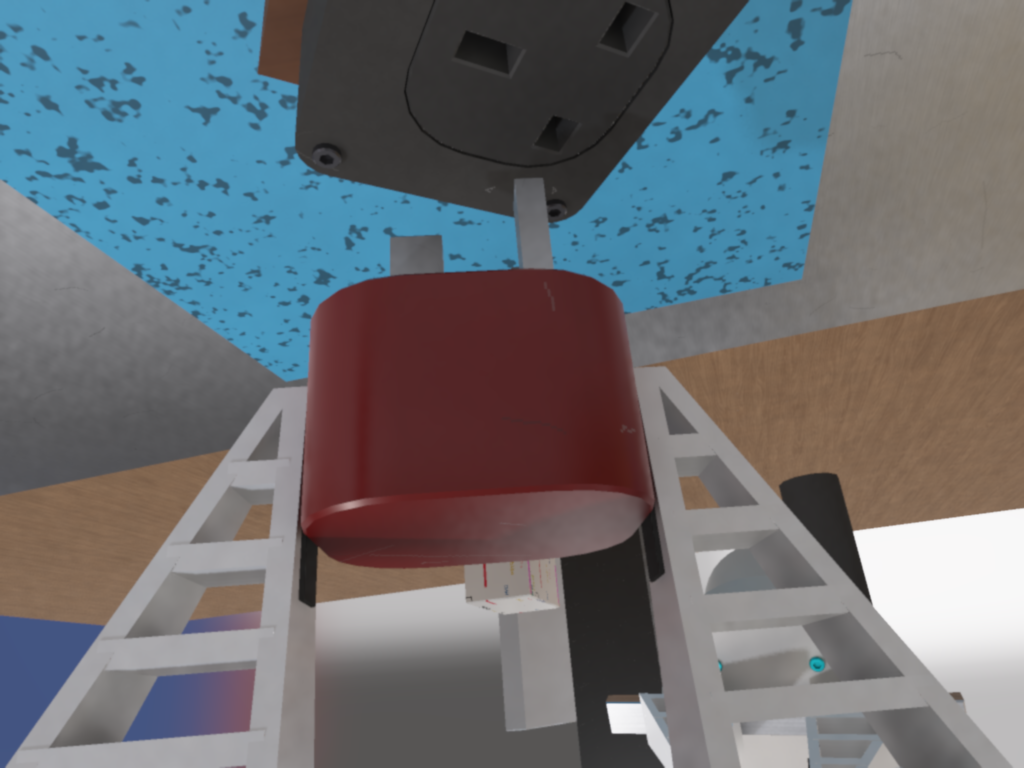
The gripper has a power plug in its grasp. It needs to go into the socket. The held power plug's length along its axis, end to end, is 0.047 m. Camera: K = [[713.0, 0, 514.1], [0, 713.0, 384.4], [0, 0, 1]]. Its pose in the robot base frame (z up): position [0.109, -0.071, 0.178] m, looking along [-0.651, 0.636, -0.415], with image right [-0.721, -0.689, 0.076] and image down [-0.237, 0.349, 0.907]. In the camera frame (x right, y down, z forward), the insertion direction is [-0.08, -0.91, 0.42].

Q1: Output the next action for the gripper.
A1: Roll the power plug 23 degrees clockwise, as seen from its back end. Move the power plug 13.0 mm right and 14.3 mm towards the camera. Then guide it straight in.
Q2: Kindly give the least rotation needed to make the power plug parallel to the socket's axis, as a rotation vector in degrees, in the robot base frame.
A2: [0, 0, 0]
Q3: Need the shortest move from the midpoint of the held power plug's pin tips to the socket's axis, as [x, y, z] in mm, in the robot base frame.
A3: [1.3, -19.3, 0.0]
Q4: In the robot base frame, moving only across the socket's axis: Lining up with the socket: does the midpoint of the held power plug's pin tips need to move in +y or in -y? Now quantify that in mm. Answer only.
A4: -y, 19.3 mm
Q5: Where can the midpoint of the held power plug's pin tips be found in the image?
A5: (464, 239)
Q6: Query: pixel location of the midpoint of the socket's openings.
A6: (534, 69)
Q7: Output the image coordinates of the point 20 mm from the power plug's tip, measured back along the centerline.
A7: (471, 351)
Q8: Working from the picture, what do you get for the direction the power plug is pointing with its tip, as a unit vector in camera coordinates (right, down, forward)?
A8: [-0.08, -0.91, 0.42]
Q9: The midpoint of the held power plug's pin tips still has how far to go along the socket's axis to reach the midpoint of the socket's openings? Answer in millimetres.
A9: 19.3 mm
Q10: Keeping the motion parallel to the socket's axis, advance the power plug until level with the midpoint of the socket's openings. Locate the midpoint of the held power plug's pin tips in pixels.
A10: (459, 145)
